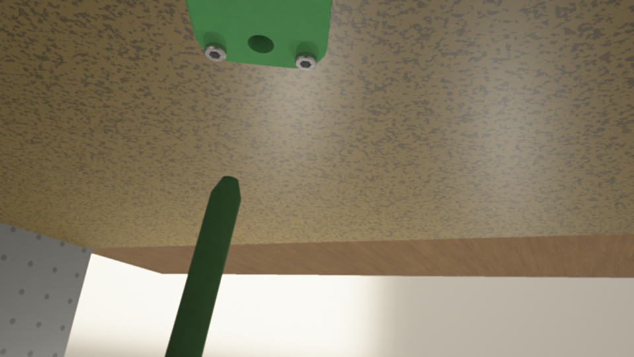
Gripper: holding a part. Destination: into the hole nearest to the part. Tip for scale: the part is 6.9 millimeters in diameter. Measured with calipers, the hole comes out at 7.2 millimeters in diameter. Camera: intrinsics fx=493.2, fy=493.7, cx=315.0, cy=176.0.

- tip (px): (230, 179)
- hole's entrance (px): (260, 44)
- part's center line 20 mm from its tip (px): (207, 265)
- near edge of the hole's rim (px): (262, 35)
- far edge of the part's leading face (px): (229, 182)
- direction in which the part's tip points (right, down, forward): [0.16, -0.88, 0.44]
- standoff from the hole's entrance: 42.4 mm
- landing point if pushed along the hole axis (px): (258, 34)
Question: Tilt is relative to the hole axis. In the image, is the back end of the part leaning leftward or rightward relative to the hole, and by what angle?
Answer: Leftward, 4°
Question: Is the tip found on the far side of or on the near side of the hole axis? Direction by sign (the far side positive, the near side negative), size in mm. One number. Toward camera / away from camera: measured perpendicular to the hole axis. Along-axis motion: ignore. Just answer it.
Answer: -3.6
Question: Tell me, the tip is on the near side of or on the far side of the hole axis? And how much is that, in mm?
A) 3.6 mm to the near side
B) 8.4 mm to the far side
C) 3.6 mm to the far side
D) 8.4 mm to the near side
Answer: A
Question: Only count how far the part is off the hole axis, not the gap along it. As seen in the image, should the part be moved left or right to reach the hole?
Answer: Right
